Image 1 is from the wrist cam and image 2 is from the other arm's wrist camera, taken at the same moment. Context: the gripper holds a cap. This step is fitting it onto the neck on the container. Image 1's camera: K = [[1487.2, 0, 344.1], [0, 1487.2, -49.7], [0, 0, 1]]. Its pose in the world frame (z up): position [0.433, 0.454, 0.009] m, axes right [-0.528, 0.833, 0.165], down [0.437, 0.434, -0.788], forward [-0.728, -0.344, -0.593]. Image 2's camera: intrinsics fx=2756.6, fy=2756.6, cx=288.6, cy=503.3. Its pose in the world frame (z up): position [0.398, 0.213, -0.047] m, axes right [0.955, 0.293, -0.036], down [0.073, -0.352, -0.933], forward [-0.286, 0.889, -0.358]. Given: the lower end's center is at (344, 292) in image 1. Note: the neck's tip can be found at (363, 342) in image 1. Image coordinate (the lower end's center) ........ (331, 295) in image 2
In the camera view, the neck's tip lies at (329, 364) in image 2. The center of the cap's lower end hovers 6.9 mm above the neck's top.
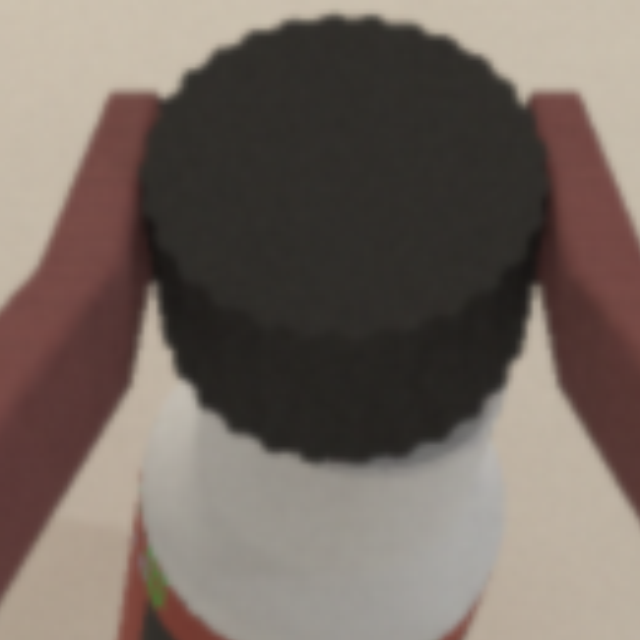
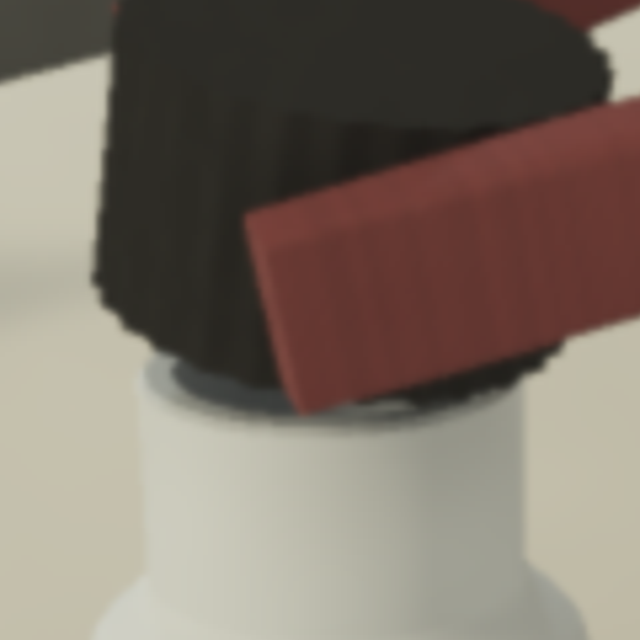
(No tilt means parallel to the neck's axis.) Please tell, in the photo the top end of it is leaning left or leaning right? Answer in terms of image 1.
left

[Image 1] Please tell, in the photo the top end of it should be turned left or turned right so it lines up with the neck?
right

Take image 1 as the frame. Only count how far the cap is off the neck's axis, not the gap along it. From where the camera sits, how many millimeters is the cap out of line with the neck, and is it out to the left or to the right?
3.3 mm, to the left

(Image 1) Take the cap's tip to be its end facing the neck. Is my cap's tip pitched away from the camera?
Yes.
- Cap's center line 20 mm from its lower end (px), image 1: (344, 172)
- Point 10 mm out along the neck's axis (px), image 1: (380, 280)
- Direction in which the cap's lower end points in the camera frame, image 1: [0.00, 0.73, 0.69]
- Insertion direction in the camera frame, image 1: [-0.17, 0.79, 0.59]
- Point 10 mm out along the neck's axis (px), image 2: (326, 247)
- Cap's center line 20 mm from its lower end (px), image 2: (362, 59)
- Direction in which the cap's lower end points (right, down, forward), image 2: [-0.11, 0.87, 0.47]
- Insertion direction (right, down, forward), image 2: [0.04, 0.93, 0.36]
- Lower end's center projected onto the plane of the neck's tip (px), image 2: (333, 377)
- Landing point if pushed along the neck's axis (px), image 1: (333, 334)
